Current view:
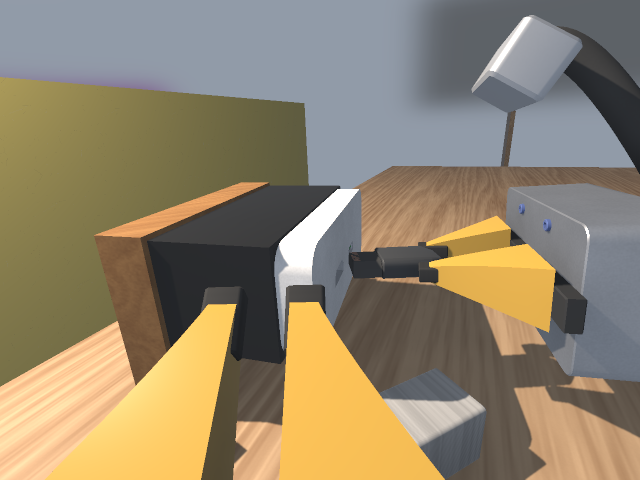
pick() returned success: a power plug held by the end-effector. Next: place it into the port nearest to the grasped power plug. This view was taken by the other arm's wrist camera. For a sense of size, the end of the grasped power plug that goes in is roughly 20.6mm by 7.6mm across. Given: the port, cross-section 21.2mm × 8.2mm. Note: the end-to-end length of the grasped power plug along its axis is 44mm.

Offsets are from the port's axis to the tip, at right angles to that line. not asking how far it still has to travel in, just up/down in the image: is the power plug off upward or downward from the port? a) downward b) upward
b
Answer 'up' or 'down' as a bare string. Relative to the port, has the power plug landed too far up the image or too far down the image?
up
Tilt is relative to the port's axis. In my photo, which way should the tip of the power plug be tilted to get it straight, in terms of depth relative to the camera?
Away from the camera
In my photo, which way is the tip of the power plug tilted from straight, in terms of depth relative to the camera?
Toward the camera
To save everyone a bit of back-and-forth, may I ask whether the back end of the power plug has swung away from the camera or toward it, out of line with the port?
Away
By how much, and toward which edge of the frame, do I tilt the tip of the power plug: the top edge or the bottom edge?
7° toward the top edge
